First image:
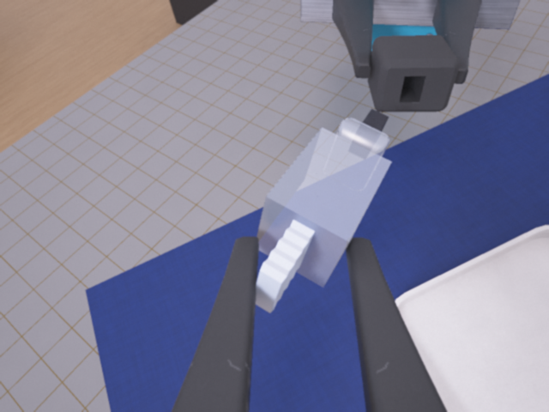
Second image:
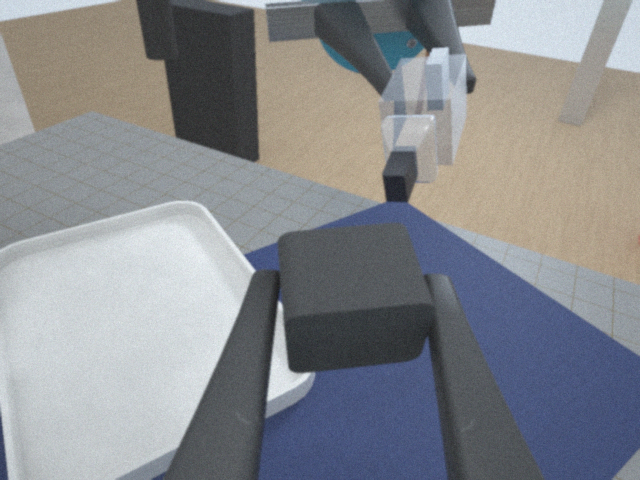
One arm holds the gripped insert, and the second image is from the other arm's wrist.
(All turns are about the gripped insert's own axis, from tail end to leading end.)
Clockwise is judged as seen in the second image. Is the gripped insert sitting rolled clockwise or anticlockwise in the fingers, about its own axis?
anticlockwise
